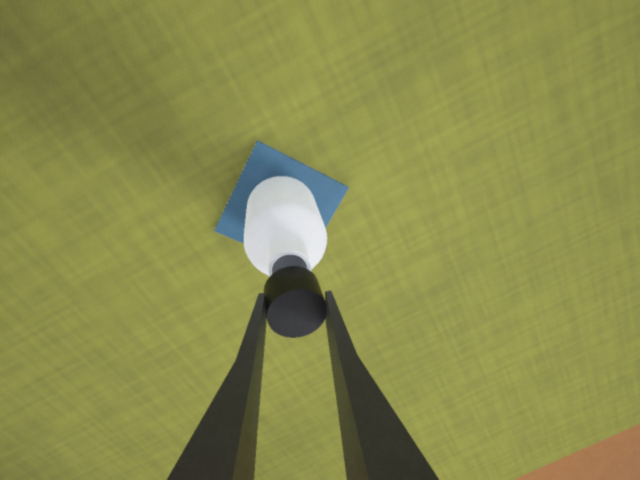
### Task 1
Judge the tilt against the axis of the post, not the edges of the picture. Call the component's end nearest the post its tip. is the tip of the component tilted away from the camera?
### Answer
no

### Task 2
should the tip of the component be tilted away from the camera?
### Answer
yes

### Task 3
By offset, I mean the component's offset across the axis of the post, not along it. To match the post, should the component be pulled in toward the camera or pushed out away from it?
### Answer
Pulled in

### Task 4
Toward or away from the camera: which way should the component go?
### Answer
Toward the camera

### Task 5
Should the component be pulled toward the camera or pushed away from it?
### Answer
pulled

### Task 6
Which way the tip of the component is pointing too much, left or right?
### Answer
It points too much to the left.

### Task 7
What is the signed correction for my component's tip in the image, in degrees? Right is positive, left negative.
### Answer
3°

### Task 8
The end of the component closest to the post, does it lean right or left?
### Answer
It leans left.
